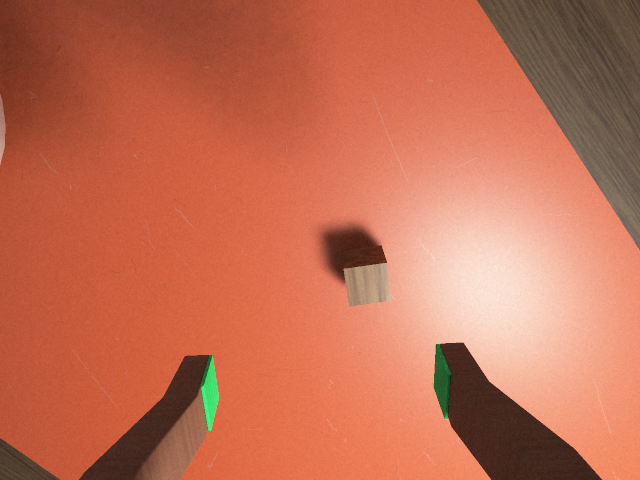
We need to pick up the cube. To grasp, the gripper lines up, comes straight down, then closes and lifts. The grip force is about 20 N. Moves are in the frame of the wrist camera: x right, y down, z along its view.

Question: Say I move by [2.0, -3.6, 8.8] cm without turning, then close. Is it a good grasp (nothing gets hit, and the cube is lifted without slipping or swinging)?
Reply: Yes.

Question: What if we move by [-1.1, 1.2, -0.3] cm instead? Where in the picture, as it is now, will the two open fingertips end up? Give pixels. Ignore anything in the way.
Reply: [180, 415] and [402, 404]

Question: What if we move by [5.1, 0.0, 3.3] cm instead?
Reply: [359, 354] and [542, 345]

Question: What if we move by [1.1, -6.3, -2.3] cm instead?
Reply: [236, 182] and [487, 170]

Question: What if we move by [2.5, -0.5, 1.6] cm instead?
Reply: [292, 352] and [492, 342]

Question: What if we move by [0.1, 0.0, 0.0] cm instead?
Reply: [220, 376] and [438, 365]

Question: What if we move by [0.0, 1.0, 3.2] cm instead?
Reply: [232, 380] and [416, 371]

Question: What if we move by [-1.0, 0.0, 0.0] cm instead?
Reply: [187, 376] and [405, 365]

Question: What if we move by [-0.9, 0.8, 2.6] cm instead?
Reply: [206, 379] and [395, 369]
